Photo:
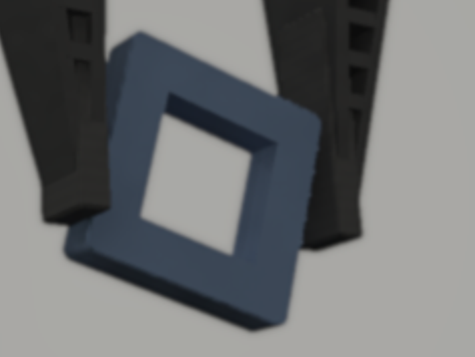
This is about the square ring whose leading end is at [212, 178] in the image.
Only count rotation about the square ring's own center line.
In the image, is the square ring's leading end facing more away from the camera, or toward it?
toward
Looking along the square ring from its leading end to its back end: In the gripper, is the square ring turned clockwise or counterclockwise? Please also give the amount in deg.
clockwise, 16°
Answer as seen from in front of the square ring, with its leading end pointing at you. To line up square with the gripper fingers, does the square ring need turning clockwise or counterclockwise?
counterclockwise
